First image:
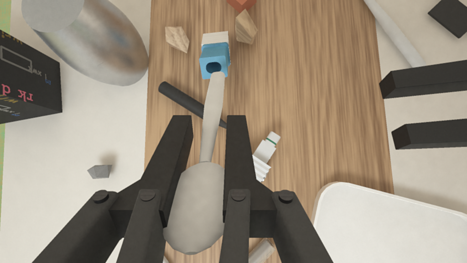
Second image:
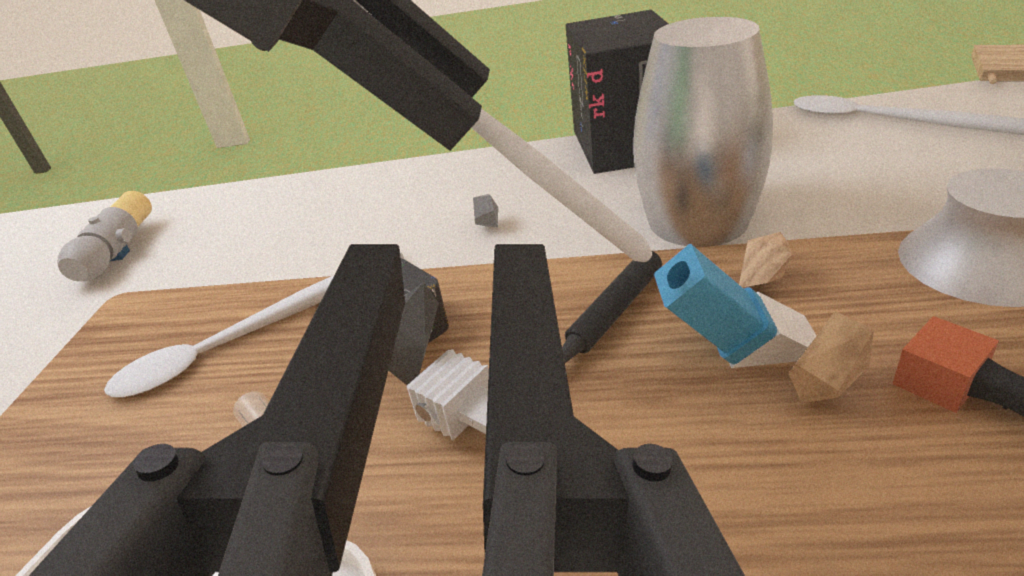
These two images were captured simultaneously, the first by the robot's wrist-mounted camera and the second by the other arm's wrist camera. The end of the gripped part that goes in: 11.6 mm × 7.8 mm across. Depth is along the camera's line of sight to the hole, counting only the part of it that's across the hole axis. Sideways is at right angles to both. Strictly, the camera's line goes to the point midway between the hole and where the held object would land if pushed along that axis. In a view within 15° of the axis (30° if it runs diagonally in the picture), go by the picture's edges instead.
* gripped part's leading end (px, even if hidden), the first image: (218, 74)
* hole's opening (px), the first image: (213, 67)
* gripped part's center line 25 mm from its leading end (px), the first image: (216, 86)
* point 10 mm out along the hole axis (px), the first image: (212, 71)
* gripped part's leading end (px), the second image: (646, 255)
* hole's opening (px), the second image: (678, 274)
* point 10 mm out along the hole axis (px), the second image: (660, 260)
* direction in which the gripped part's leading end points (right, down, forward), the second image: [0.76, 0.53, 0.39]
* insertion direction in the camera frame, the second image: [0.76, 0.53, 0.39]
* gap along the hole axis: 19.3 mm
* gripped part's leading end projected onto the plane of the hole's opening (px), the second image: (680, 282)
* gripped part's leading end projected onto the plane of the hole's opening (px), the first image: (219, 67)

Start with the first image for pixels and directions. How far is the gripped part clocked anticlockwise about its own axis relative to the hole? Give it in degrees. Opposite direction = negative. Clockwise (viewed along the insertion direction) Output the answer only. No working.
1

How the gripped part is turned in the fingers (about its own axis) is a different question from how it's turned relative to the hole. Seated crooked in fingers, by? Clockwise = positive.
-7°

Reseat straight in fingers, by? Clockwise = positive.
+7°

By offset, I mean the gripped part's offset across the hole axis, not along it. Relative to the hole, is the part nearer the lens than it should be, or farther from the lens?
Nearer
